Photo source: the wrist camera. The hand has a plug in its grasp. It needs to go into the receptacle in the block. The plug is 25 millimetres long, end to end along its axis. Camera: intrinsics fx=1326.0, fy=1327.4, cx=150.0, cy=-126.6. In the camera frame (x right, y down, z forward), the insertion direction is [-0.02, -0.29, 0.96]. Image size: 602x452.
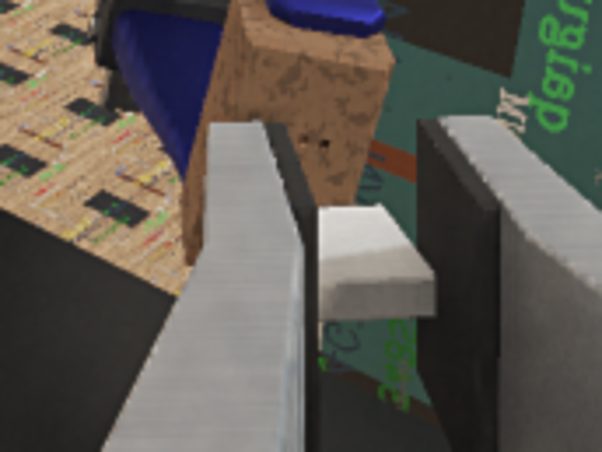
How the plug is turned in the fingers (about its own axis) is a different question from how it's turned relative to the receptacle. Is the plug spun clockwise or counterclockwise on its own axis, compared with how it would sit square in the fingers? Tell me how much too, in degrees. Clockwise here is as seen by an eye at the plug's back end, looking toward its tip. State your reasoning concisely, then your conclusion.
Across its tip, its midline runs from (273, 207) to (354, 204)
Square in the fingers, that would run from (273, 207) to (354, 204)
So it's rolled about 0°
Answer: 0°
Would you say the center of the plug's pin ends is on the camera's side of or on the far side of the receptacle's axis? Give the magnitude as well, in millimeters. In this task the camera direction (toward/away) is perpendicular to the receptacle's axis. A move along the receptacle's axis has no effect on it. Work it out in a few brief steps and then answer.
Tip at (313, 206), receptacle at (293, 138)
Gap along the axis ≈ 24.1 mm
Pushed straight in, it lands at (285, 98)
Its miss has a component of 40.9 px towards the camera
Scale that way ≈ 7.47 px/mm
Offset = 40.9 / 7.47 = 5.5 mm
Answer: Camera's side, 5.5 mm
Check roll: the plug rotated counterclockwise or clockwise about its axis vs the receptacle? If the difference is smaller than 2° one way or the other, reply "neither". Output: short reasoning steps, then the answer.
Across its tip, its midline runs from (273, 207) to (354, 204)
Matched to the receptacle, that would run from (274, 198) to (353, 213)
So it's rolled about 13° counterclockwise
Answer: Counterclockwise
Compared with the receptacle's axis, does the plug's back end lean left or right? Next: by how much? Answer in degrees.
Right, 6°
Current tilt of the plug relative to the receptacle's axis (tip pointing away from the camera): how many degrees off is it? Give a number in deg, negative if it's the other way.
13
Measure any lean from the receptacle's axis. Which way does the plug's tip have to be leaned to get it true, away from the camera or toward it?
Toward
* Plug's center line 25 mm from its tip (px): (369, 298)
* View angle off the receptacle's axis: 29°
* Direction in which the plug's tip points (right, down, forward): [-0.06, -0.06, 1.00]
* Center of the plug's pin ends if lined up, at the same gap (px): (323, 251)
